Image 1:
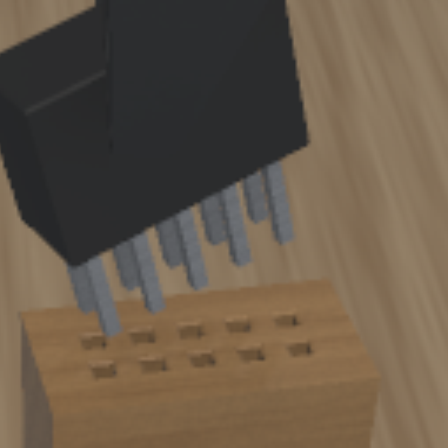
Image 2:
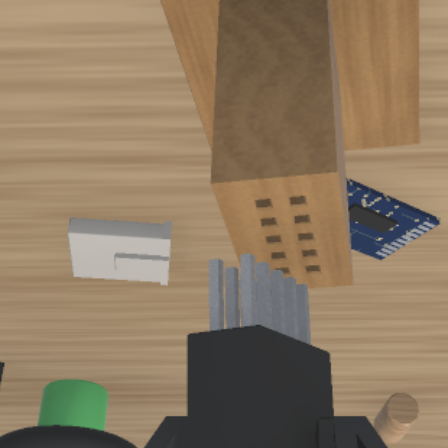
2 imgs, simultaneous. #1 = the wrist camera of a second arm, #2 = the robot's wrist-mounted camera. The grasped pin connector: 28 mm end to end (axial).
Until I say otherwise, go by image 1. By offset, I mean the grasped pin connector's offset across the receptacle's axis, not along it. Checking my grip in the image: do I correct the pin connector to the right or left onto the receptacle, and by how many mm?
Right, 1.5 mm
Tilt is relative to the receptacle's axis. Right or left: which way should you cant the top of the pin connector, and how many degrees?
Right, 14 degrees
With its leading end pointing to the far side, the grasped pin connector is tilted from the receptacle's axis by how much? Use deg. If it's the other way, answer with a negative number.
4
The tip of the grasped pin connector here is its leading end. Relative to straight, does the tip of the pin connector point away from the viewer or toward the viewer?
away
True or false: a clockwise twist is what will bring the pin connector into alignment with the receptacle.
True
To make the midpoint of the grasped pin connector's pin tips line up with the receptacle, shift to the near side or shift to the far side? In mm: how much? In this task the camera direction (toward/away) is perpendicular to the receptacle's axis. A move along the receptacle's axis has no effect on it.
near side, 4.1 mm
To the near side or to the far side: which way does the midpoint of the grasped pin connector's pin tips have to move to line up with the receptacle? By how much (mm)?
near side, 4.1 mm
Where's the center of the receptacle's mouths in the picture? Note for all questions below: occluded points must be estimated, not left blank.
[197, 343]
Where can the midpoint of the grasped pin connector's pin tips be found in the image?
[186, 273]
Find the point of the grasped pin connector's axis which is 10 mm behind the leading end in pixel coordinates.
[166, 189]
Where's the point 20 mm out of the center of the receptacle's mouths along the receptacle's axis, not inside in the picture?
[207, 165]
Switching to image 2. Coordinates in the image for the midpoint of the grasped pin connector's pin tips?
[261, 273]
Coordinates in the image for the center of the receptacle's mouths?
[288, 239]
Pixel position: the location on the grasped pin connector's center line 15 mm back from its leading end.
[264, 373]
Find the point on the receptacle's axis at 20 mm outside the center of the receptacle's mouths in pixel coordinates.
[291, 359]
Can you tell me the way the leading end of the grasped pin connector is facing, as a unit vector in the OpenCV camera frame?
[-0.04, -0.93, 0.36]
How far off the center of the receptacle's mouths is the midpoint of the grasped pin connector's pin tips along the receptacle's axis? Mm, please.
5.5 mm
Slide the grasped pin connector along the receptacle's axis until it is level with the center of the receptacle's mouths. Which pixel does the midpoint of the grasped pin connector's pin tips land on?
[261, 242]
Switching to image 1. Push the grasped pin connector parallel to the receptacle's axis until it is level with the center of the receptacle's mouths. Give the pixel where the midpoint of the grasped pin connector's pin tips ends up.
[184, 319]
